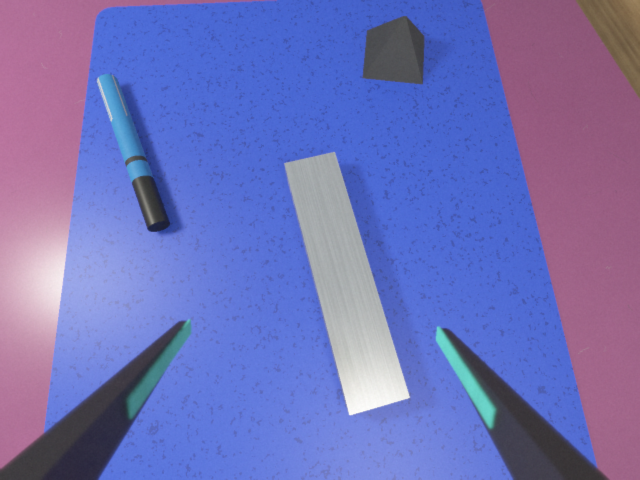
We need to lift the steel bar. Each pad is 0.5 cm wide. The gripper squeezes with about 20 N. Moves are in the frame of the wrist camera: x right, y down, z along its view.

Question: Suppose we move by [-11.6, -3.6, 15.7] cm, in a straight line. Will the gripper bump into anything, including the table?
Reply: No.
